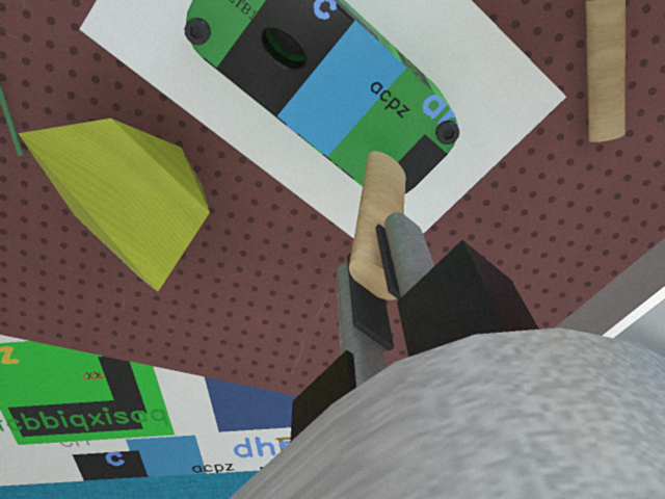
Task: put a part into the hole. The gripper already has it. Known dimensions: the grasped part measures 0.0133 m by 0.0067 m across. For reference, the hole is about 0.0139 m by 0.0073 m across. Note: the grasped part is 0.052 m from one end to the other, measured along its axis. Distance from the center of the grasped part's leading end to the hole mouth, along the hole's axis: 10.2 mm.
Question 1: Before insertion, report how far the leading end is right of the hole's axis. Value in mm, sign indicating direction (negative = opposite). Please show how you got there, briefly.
Leading end at [386, 168], hole at [283, 49]
Gap along the axis ≈ 10.2 mm
Pushed straight in, it lands at [384, 155]
Its miss has a component of 101.3 px right
Scale that way ≈ 3.5 px/mm
Offset = 101.3 / 3.5 = 28.9 mm
Answer: 28.9
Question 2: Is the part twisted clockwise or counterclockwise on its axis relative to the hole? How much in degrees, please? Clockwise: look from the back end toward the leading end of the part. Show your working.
Across its leading end, its midline runs from [369, 153] to [403, 182]
Matched to the hole, that would run from [369, 153] to [403, 182]
So it's rolled about 0°
Answer: 0°
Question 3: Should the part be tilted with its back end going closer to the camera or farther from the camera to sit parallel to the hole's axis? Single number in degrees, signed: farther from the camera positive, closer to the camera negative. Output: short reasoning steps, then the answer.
Leading end at [386, 168]
50 mm back along its center line: [375, 275]
If it were straight, that would be at [404, 256]
The difference has a component of 20.5 px farther from the camera
At about 4.08 px/mm, that's 20.5 / 4.08 = 5.0 mm
Its back end leans asin(5.0 / 50) = 6° that way, so its leading end points closer to the camera
Answer: -6
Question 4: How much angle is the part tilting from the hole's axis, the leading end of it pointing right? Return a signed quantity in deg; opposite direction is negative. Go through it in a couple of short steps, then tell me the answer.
Leading end at [386, 168]
50 mm back along its center line: [375, 275]
If it were straight, that would be at [404, 256]
The difference has a component of 27.2 px left
At about 4.74 px/mm, that's 27.2 / 4.74 = 5.7 mm
Its back end leans asin(5.7 / 50) = 7° that way, so its leading end points right
Answer: 7
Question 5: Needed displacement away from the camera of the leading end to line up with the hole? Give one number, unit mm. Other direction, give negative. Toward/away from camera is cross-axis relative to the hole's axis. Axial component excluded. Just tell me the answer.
-30.1
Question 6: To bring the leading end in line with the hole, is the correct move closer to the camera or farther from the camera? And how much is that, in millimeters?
closer, 30.1 mm
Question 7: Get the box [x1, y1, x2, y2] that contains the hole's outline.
[261, 29, 304, 69]
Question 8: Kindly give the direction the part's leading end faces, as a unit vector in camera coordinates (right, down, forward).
[0.12, -0.57, 0.81]
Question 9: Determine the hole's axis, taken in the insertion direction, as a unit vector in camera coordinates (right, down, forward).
[0.01, -0.49, 0.87]
